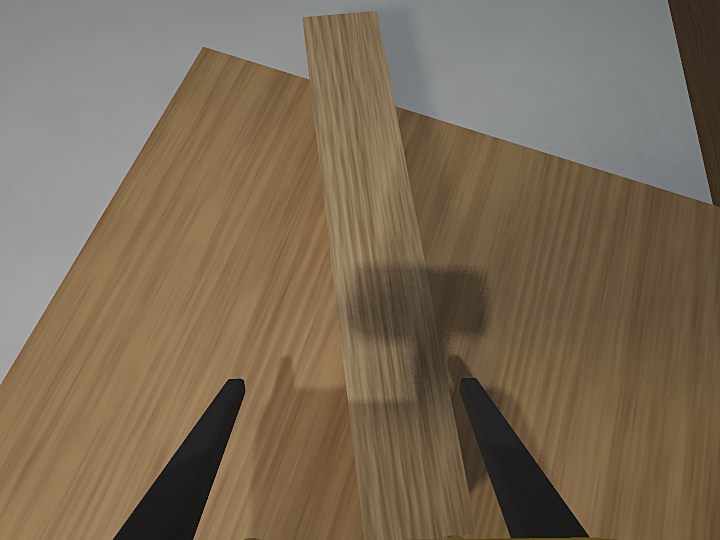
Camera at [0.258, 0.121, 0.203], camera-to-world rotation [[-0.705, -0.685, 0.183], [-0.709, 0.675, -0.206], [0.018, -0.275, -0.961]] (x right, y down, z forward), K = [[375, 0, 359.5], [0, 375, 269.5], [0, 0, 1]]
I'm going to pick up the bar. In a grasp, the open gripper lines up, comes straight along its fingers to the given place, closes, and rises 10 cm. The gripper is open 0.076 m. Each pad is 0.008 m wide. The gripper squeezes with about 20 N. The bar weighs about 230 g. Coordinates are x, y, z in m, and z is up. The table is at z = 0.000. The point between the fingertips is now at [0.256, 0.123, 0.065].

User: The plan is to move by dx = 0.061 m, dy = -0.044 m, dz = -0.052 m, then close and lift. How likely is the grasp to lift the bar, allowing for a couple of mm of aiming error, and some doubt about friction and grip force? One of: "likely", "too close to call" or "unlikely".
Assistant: unlikely

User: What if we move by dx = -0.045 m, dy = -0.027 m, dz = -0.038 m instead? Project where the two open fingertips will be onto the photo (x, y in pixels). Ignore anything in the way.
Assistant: [382, 415] and [552, 414]

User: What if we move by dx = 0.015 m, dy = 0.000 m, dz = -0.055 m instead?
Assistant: [256, 361] and [408, 361]
